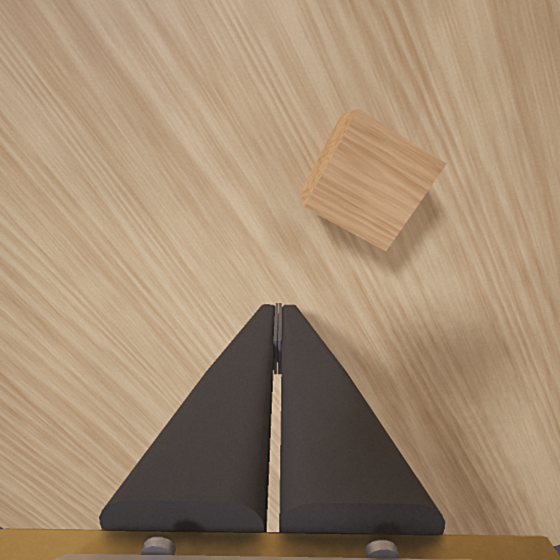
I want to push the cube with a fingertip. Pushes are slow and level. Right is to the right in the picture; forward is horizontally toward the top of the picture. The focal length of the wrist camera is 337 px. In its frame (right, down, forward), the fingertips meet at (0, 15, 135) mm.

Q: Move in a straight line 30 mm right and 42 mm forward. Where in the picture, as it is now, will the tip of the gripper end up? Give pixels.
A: (365, 213)

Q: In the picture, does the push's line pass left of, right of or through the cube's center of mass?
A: Right of it

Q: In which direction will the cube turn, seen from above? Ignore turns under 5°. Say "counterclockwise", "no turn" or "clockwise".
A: counterclockwise

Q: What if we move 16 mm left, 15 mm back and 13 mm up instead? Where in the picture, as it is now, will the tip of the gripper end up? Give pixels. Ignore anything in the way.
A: (235, 369)
